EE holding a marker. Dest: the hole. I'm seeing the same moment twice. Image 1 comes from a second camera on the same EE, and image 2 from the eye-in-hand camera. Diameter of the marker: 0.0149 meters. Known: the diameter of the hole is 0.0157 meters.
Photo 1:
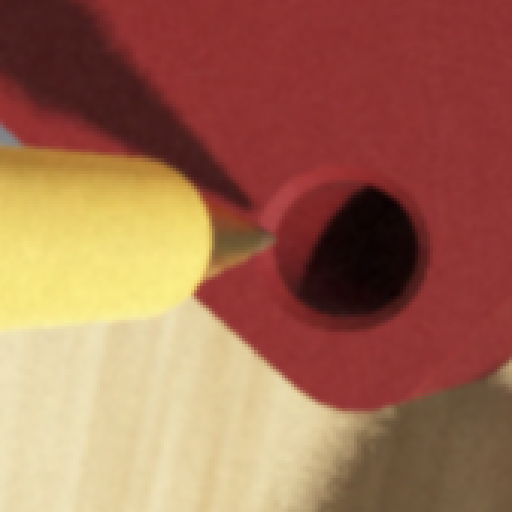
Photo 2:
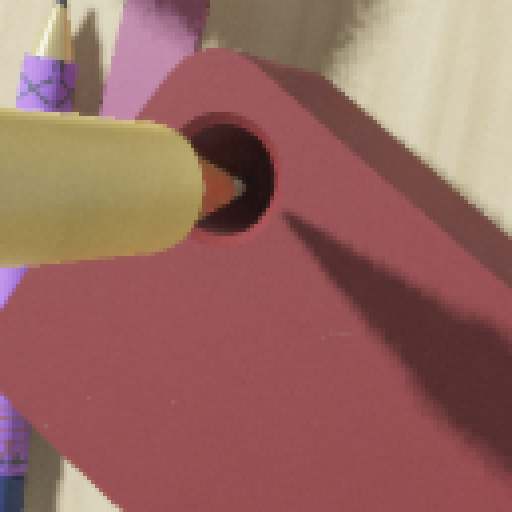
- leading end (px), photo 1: (268, 238)
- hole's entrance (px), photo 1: (338, 248)
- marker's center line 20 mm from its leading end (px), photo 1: (190, 238)
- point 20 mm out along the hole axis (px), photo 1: (268, 249)
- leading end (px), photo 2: (239, 188)
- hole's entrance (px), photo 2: (220, 179)
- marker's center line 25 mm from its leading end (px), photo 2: (169, 188)
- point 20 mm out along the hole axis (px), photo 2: (165, 178)
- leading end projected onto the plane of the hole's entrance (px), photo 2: (255, 188)
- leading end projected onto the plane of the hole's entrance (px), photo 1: (289, 238)
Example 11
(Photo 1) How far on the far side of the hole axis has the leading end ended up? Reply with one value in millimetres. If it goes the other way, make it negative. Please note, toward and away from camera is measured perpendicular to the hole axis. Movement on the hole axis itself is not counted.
5.3
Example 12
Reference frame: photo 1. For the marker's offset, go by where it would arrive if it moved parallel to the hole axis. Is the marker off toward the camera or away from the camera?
away from the camera
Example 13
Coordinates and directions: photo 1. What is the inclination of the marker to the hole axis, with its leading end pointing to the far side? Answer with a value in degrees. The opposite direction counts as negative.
0
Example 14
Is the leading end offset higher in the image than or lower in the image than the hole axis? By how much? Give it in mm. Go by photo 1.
higher, 1.2 mm
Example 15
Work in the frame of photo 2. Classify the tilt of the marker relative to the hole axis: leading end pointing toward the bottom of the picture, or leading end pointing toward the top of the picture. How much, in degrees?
0 deg
